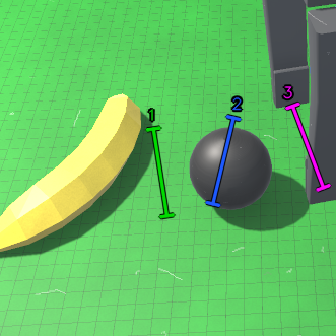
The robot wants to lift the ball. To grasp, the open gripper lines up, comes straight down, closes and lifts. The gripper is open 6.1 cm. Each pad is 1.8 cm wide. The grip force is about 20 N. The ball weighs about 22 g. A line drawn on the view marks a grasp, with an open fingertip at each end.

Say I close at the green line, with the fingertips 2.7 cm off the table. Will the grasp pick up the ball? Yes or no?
No
